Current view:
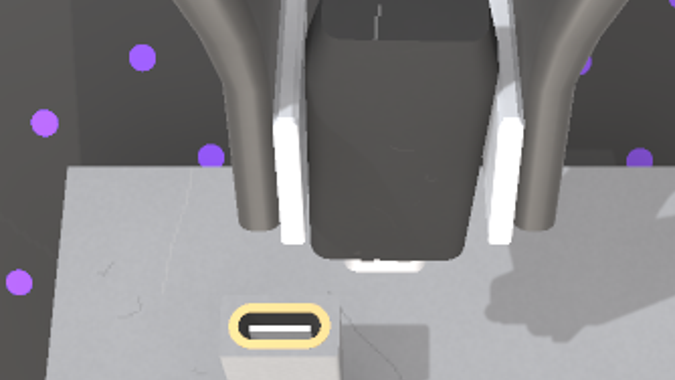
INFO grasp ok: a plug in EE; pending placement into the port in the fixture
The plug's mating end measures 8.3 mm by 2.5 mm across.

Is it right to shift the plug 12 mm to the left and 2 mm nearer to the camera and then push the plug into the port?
Yes. It's already straight, so go ahead.
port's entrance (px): [279, 325]
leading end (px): [384, 261]
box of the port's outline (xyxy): [238, 311, 320, 339]
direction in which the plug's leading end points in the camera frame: [-0.03, 0.45, 0.89]
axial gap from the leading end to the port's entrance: 11 mm
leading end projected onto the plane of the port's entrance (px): [384, 301]
